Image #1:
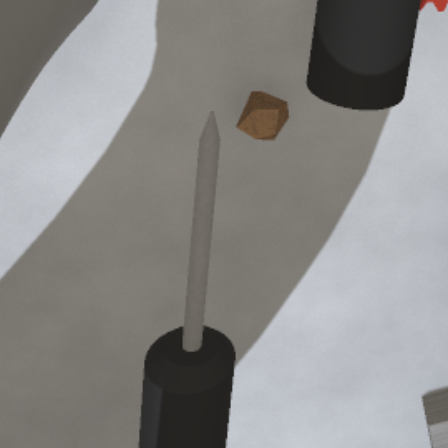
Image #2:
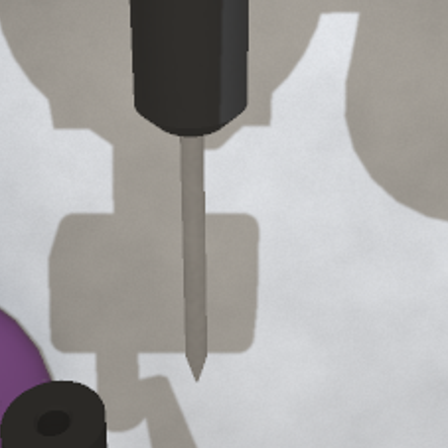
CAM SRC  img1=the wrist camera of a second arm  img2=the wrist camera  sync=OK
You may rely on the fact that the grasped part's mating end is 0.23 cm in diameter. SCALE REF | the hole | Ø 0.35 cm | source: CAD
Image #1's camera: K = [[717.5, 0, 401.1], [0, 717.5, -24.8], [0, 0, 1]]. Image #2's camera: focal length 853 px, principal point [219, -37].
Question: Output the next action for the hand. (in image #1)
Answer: Shift the grasped part 0.0156 m right. Then slide it straight in.
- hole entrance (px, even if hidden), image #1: [355, 87]
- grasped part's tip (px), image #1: [212, 112]
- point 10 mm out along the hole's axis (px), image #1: [343, 164]
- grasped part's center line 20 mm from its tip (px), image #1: [198, 264]
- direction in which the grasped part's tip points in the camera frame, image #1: [0.15, -0.96, -0.25]
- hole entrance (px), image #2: [53, 420]
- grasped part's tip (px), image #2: [196, 380]
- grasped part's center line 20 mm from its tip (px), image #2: [193, 221]
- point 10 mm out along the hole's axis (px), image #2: [47, 344]
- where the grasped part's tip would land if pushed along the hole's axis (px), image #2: [197, 414]
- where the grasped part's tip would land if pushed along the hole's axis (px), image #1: [216, 74]
